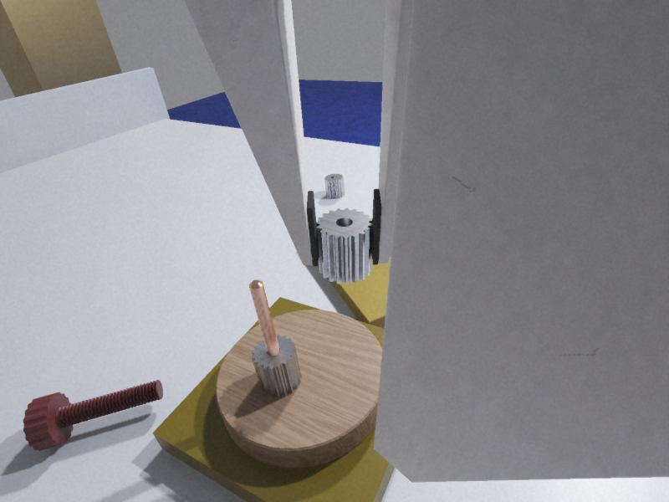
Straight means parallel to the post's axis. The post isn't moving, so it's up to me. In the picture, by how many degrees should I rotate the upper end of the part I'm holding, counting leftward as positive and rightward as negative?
3°
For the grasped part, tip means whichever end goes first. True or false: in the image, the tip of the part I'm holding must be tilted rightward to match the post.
True
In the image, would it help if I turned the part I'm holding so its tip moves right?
Yes
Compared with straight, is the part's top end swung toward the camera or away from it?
The top end is swung toward the camera.
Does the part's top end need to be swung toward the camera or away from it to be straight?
The top end needs to be swung away from the camera.
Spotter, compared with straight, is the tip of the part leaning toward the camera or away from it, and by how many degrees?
Away from the camera, 3°
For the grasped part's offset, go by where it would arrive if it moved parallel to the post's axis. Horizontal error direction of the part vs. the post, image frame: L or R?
R
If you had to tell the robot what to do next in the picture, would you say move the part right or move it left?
I'd say move it left.
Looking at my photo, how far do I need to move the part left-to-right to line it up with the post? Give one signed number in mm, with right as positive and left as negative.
-40 mm
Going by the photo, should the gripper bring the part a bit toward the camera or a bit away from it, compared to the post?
A bit away from the camera, 9 mm.
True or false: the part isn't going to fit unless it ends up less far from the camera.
False
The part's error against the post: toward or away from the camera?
Toward
